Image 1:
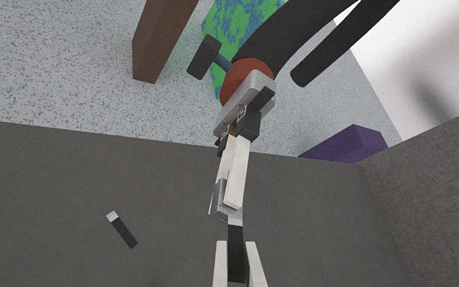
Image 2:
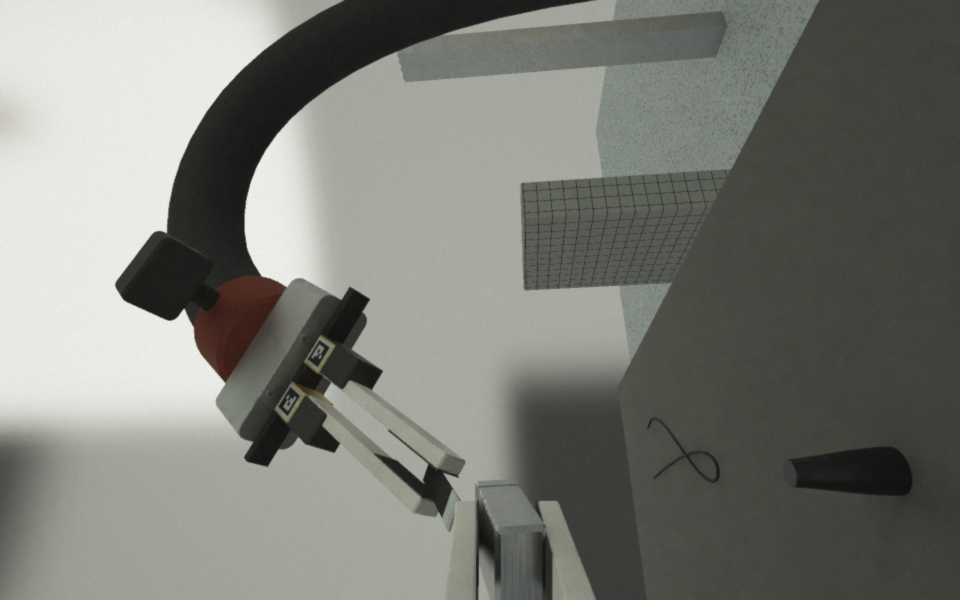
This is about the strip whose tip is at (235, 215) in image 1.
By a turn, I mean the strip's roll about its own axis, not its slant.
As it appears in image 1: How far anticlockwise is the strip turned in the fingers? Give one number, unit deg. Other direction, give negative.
-10.9
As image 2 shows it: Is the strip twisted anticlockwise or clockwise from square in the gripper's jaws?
Anticlockwise
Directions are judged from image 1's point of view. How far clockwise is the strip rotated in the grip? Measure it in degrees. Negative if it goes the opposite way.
10.9
